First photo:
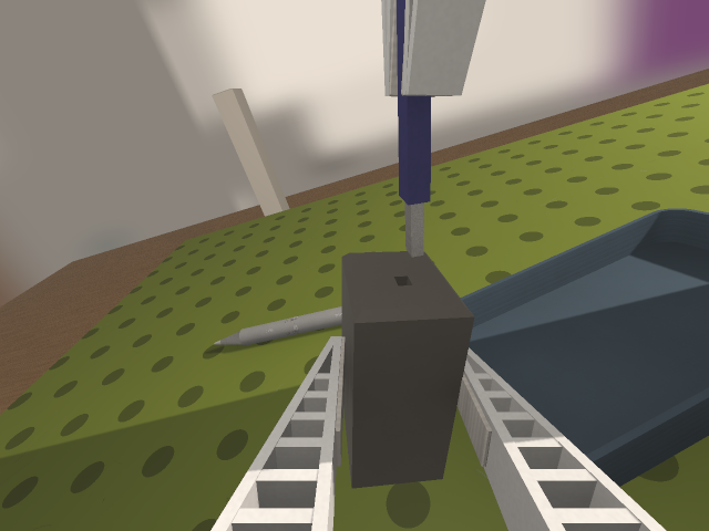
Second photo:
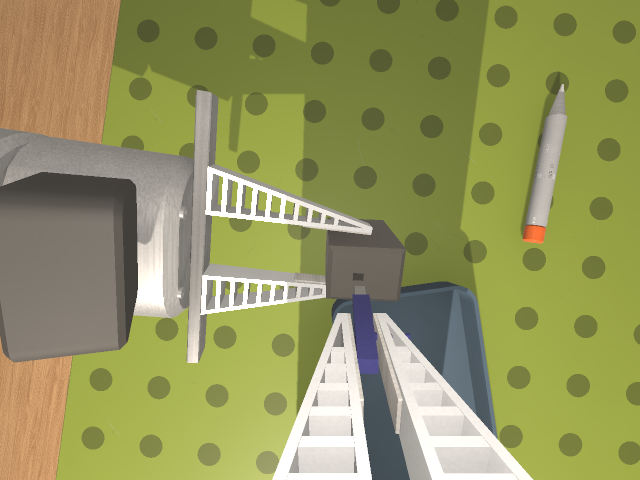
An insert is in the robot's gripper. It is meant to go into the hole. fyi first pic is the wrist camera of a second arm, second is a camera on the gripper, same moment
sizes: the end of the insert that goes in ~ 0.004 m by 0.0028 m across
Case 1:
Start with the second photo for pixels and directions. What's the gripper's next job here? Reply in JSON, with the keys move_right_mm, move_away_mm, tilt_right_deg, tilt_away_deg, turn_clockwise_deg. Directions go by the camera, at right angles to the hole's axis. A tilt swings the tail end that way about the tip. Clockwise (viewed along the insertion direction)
{"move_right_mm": 0.7, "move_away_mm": -1.9, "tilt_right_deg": 3, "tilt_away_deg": 8, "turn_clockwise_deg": 4}
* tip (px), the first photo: x=414, y=252
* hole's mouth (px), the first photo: x=403, y=280
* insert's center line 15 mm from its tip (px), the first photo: x=414, y=186
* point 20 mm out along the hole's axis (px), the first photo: x=410, y=194
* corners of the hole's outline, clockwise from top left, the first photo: x=393, y=276, x=407, y=276, x=412, y=285, x=398, y=285
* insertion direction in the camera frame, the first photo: [-0.01, 0.90, 0.43]
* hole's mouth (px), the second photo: x=358, y=276
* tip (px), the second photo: x=359, y=288
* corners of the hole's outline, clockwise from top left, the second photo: x=353, y=273, x=364, y=273, x=363, y=280, x=352, y=280
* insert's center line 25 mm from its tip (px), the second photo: x=362, y=314
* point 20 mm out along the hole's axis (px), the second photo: x=364, y=299
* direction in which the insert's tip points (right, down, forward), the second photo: [0.09, -0.17, 0.98]
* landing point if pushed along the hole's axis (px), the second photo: x=357, y=281
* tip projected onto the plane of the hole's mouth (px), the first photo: x=411, y=280
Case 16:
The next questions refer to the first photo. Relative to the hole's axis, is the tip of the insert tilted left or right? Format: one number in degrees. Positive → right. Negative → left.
5
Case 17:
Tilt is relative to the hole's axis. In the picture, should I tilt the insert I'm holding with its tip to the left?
Yes
